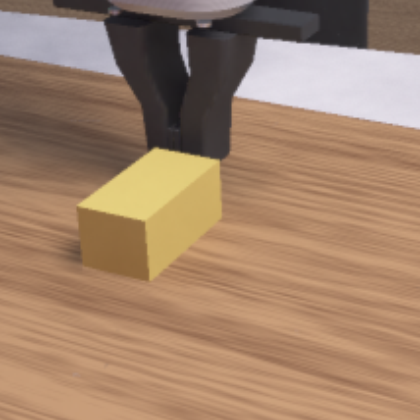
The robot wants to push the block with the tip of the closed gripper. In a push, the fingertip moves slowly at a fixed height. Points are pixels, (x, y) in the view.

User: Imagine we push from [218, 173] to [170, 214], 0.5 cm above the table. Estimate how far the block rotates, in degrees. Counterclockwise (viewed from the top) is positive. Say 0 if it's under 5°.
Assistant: 0
